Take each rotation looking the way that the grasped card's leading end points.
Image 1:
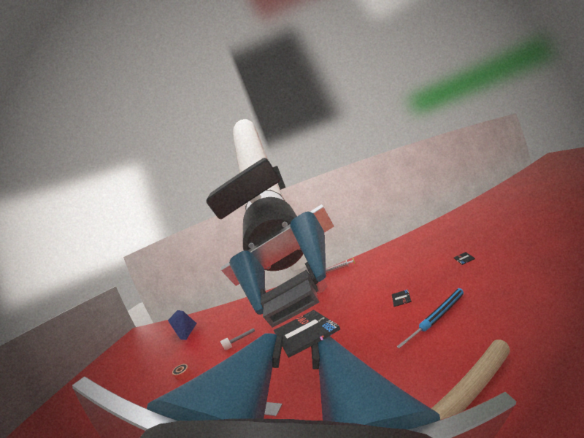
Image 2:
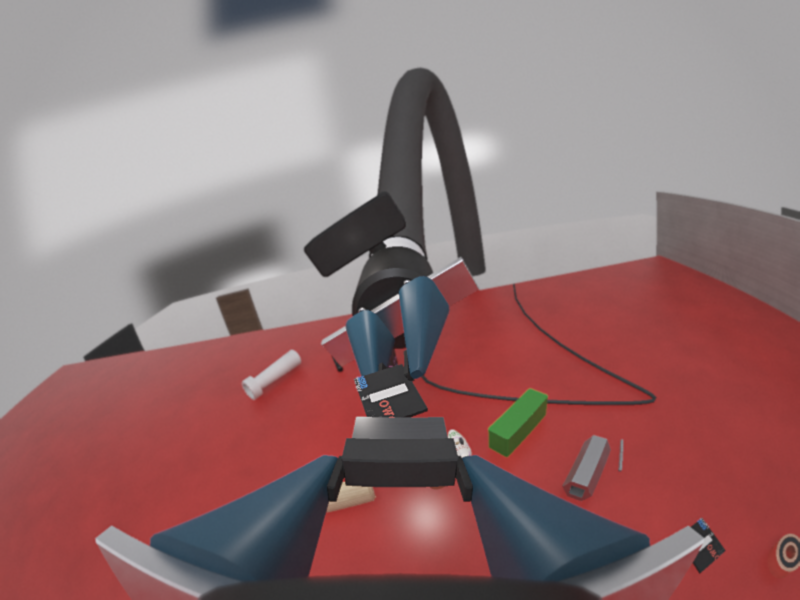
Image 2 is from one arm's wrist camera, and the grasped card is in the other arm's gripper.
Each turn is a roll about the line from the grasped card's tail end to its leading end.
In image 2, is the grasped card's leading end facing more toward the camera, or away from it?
Toward

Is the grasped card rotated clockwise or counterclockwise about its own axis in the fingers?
Counterclockwise

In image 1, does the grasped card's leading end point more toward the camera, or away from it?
Away
